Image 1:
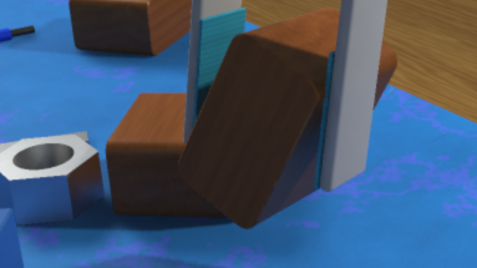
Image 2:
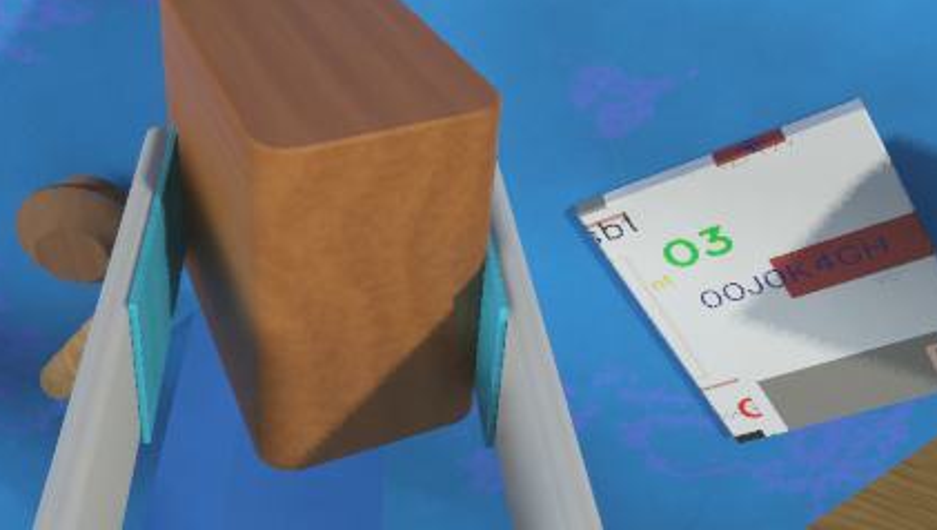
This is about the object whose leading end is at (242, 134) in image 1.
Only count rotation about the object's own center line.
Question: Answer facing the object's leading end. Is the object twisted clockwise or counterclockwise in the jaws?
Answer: clockwise

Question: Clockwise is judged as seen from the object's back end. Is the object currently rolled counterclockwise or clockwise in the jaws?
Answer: counterclockwise

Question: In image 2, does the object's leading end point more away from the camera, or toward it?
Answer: away
